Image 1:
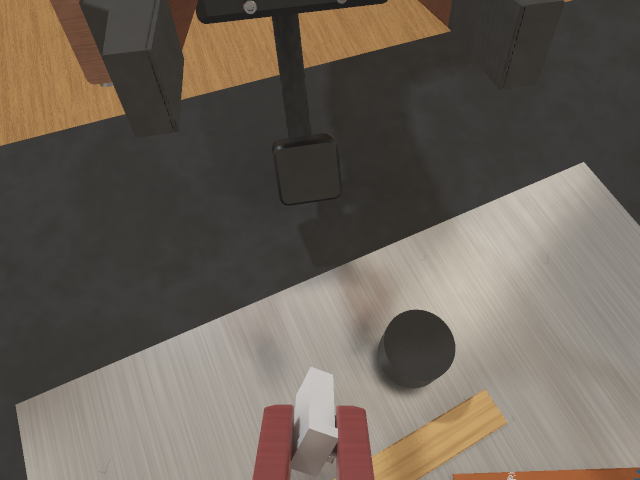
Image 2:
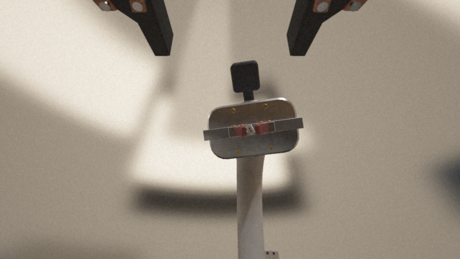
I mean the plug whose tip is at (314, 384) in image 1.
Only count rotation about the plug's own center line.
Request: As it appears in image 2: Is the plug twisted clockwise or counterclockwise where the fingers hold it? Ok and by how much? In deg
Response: 22 degrees counterclockwise
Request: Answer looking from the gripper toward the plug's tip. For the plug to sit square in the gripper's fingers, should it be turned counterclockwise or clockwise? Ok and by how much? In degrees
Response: 22 degrees counterclockwise
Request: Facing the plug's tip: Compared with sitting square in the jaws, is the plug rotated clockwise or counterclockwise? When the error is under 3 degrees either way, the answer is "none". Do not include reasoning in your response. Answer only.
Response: counterclockwise
